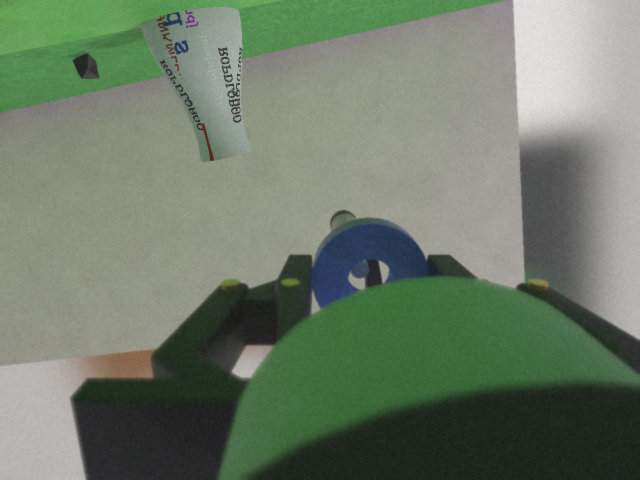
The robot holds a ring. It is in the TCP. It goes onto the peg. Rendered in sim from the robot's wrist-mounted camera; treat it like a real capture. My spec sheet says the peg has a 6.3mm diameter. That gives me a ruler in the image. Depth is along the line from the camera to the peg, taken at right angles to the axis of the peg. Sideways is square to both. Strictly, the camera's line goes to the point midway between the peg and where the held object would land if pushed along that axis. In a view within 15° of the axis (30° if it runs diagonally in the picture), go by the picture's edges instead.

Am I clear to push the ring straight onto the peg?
Yes. It's lined up and straight, so push it straight on.
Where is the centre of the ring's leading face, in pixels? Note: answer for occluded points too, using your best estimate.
x=367, y=271
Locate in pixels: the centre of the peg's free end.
x=359, y=269
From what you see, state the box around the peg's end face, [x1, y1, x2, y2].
[350, 261, 368, 278]
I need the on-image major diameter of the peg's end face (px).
18
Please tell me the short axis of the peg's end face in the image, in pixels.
17
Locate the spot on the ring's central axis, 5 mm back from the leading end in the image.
x=369, y=276
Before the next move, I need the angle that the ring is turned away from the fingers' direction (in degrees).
0
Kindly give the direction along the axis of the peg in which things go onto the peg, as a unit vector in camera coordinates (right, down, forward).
[-0.04, -0.28, 0.96]
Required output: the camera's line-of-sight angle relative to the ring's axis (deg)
21
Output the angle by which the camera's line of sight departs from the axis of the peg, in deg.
22
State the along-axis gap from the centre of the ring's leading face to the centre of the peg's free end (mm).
0.8
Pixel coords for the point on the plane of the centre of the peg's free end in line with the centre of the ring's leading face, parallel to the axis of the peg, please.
x=367, y=270
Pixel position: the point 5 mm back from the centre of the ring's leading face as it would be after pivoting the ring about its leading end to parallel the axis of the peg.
x=369, y=276
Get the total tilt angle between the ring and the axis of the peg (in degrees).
2
